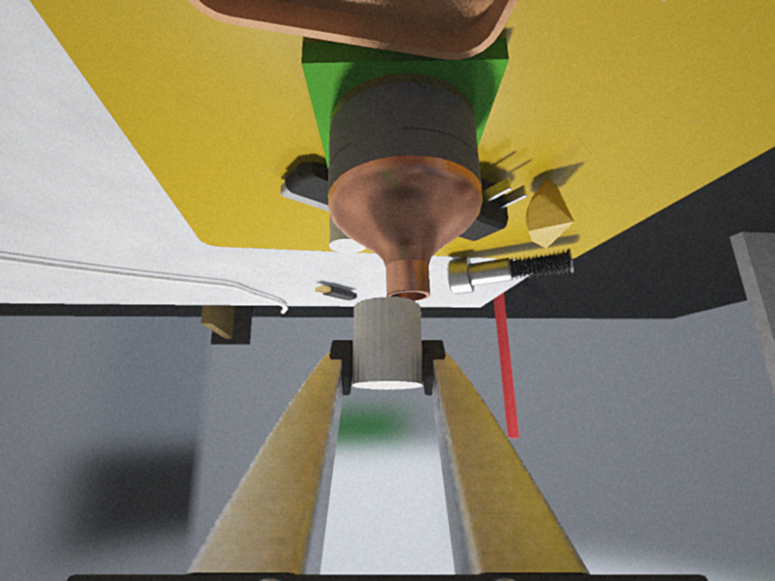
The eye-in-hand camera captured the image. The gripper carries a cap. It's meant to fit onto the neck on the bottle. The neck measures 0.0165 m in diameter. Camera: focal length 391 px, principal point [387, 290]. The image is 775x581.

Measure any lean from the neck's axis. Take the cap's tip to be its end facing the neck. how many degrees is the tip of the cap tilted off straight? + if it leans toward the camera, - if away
-4°
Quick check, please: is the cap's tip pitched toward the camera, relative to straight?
No
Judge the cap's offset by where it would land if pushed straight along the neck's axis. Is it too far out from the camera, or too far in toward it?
Too far in toward the camera, 9.5 mm.
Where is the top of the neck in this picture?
[408, 296]
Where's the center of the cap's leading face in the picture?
[387, 307]
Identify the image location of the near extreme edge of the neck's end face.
[408, 290]
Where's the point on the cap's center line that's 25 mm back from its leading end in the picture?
[387, 381]
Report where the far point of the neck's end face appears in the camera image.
[408, 302]
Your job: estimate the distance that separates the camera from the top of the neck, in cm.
14.5 cm
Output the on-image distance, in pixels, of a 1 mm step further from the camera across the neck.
0.7
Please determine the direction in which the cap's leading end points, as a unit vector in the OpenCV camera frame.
[0.00, -0.94, 0.34]
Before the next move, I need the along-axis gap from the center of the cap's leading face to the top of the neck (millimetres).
5.9 mm
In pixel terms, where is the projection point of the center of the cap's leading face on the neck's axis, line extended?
[409, 312]
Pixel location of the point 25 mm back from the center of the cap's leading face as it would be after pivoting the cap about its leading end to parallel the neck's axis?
[389, 381]
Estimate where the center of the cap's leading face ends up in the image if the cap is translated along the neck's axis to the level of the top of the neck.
[387, 290]
